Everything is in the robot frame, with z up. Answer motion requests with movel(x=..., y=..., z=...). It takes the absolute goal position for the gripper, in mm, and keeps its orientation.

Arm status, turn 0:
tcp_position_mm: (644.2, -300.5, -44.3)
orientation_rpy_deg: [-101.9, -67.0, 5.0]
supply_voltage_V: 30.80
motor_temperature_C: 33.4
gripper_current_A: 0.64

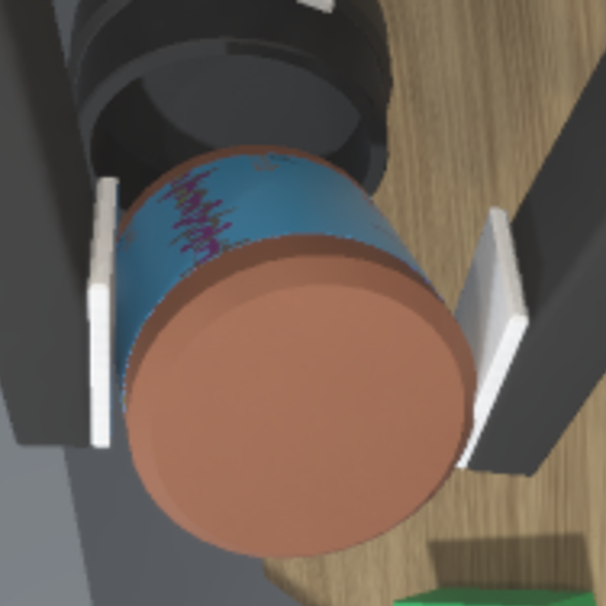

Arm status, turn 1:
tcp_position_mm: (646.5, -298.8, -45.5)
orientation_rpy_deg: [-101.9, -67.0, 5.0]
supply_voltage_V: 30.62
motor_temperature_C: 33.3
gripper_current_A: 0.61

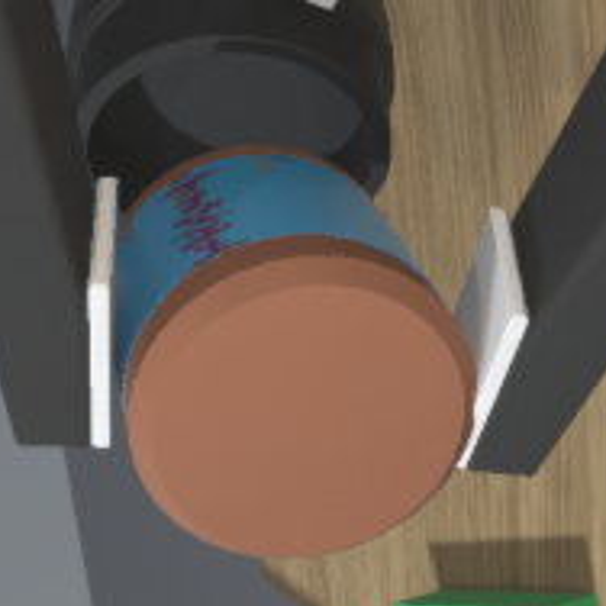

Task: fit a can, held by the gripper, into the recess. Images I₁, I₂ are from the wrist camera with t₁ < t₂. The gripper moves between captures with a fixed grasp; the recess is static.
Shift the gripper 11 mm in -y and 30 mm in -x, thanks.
movel(x=616.5, y=-309.8, z=-45.5)
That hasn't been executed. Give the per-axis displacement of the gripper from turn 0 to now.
(2.3, 1.7, -1.2)
